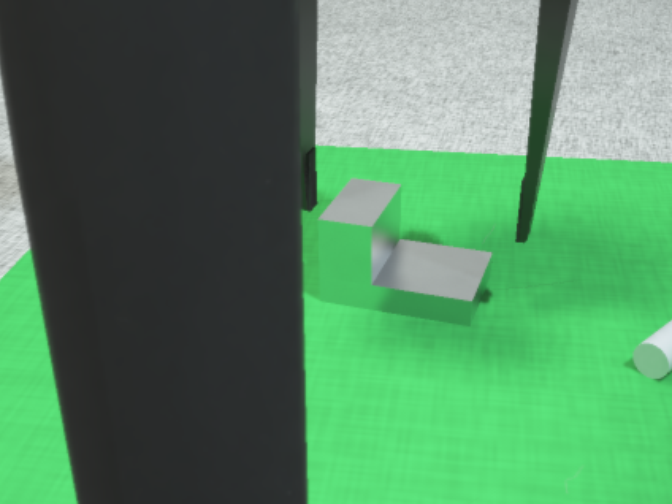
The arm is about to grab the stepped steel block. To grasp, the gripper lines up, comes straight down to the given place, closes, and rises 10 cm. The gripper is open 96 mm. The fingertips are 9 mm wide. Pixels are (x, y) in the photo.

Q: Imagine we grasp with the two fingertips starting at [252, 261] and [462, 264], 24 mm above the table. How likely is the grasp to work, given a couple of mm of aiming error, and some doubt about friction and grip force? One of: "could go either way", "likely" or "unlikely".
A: could go either way
